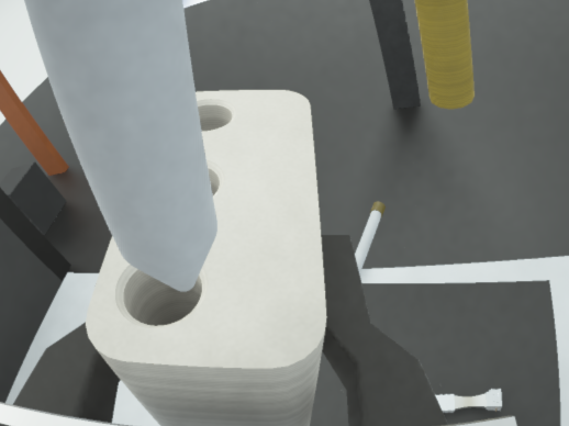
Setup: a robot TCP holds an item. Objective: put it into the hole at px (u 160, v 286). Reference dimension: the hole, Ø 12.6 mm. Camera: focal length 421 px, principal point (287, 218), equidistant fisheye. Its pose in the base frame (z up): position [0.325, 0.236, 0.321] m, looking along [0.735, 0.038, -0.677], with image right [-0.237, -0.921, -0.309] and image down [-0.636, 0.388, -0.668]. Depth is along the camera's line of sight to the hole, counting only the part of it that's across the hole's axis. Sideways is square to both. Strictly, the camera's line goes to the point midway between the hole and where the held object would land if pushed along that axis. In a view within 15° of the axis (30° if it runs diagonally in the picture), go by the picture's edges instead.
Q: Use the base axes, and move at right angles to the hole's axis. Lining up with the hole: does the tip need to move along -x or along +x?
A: +x
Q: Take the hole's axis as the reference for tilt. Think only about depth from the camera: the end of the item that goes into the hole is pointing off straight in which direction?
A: Away from the camera
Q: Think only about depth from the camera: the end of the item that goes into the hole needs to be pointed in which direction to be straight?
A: Toward the camera
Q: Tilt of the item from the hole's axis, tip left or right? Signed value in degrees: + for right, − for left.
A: 1
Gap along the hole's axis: 9.3 mm
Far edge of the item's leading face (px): (181, 274)
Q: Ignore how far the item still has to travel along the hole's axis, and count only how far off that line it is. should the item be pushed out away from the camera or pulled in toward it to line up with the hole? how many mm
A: pushed out away from the camera, 8.0 mm
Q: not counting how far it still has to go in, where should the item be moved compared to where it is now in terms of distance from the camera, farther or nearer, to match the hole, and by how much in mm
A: farther, 8.0 mm
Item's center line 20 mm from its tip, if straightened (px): (146, 150)
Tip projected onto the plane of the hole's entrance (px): (197, 321)
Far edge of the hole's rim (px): (151, 257)
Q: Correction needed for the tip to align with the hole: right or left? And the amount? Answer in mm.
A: 3.3 mm left
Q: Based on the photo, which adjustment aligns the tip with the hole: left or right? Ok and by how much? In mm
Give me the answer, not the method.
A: 3.3 mm left
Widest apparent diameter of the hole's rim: 81 px
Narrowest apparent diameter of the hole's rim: 65 px
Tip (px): (184, 282)
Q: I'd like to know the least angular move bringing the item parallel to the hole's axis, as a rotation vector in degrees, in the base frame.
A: [1, 2, 1]
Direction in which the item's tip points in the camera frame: [0.00, 0.67, 0.74]
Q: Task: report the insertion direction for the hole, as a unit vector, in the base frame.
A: [0.08, 0.30, -0.95]
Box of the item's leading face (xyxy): [173, 273, 195, 291]
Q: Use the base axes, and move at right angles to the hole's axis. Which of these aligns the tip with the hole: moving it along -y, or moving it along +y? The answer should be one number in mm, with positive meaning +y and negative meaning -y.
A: 4.5
